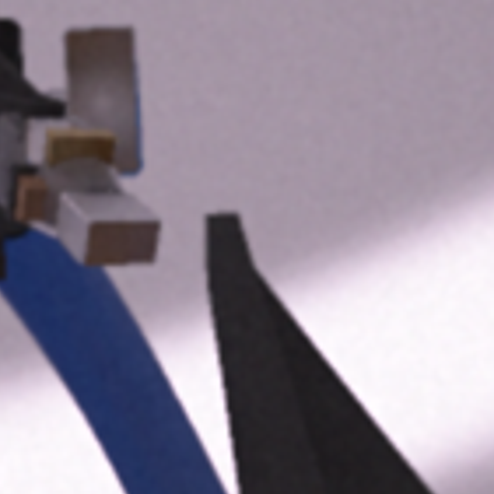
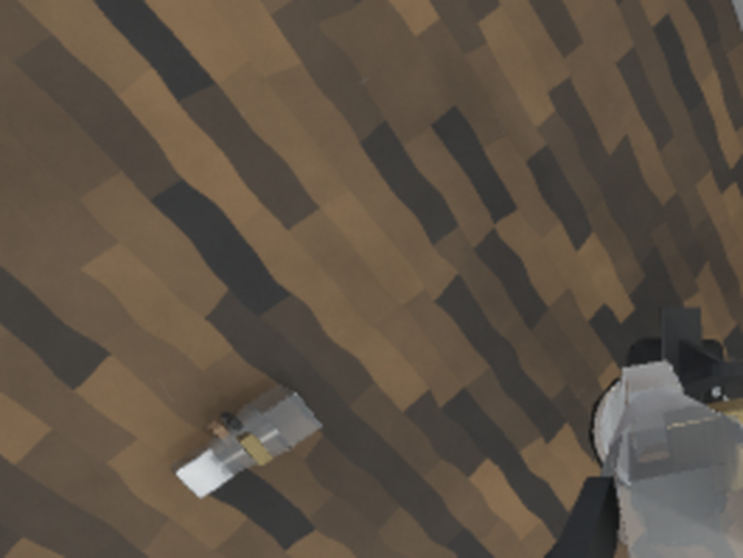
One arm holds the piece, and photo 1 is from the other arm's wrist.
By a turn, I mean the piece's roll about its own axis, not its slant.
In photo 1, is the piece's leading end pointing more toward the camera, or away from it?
toward

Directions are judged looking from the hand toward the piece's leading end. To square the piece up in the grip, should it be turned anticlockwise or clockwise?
clockwise
